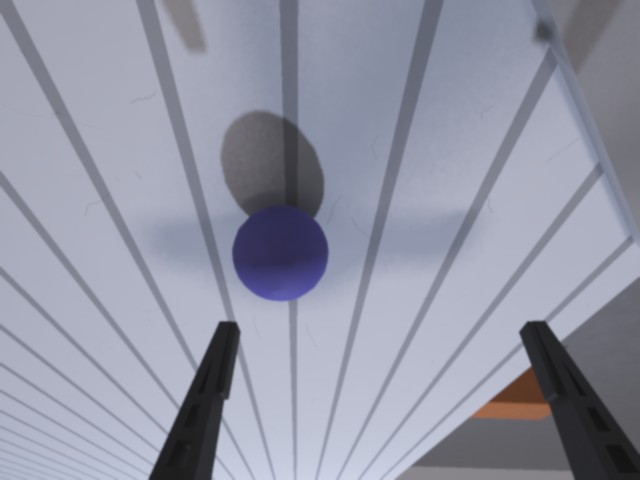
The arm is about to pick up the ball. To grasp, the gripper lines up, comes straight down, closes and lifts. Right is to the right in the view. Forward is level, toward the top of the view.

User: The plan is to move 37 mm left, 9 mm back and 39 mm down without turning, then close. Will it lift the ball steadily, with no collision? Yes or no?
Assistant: Yes

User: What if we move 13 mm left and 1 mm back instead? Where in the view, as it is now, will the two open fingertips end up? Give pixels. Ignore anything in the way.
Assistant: (201, 327) and (480, 326)

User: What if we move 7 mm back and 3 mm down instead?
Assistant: (244, 329) and (510, 329)
